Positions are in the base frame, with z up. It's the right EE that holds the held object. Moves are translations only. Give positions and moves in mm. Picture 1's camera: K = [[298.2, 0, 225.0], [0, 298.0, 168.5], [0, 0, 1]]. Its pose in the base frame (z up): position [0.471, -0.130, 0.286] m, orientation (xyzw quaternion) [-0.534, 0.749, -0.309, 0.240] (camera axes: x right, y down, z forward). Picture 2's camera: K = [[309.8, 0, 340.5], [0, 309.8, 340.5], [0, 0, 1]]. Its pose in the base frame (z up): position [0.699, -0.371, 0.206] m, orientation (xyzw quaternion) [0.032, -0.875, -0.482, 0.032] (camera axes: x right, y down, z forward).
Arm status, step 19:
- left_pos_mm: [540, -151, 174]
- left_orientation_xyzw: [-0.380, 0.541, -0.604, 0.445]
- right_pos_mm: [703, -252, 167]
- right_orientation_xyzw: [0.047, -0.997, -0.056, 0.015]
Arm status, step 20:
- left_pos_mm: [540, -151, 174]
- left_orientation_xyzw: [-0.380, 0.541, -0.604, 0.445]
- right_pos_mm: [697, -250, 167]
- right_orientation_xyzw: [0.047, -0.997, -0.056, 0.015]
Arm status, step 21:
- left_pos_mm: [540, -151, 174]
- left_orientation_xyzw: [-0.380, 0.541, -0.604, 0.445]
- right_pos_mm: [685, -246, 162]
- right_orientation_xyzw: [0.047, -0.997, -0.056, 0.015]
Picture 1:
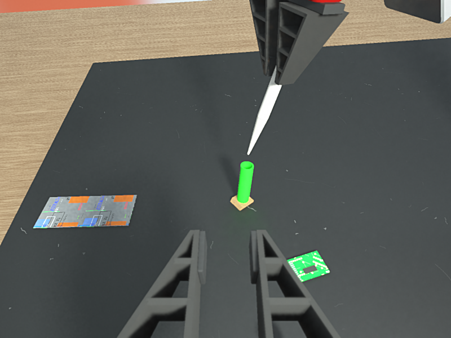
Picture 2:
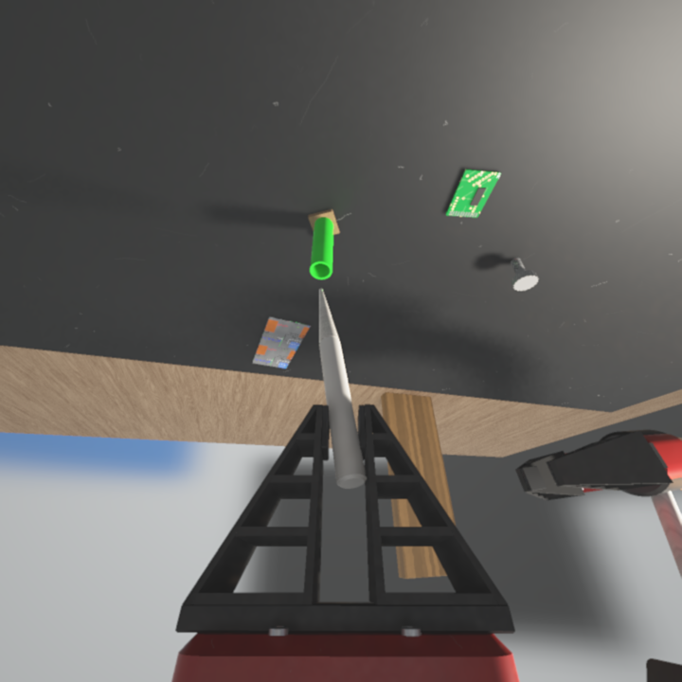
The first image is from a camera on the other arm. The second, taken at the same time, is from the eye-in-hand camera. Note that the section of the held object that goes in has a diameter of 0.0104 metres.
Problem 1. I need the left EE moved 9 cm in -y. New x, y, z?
[540, -241, 174]
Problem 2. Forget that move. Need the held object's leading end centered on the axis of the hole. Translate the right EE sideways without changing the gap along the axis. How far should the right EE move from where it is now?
[1, -1, 0]
